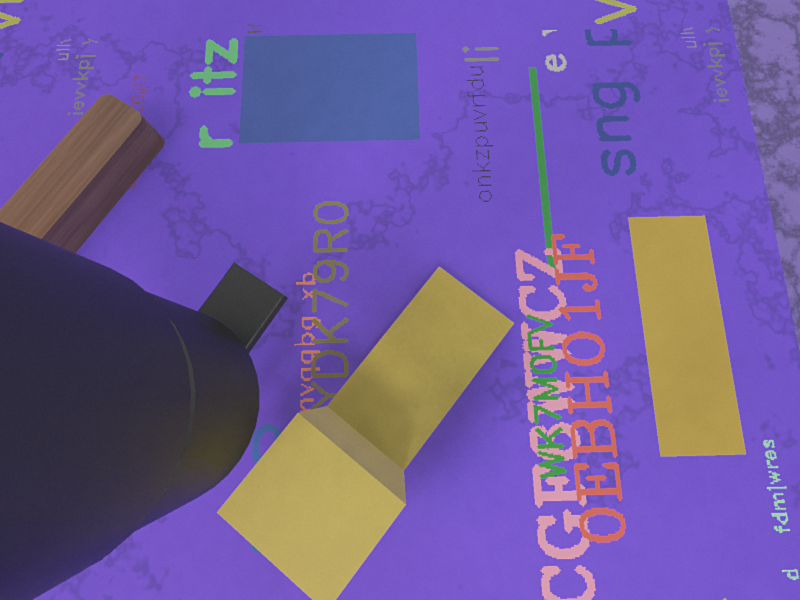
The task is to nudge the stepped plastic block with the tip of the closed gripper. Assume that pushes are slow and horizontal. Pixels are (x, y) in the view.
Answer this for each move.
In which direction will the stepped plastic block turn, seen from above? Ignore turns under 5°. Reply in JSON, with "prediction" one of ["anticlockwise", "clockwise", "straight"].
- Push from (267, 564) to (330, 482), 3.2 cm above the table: {"prediction": "straight"}
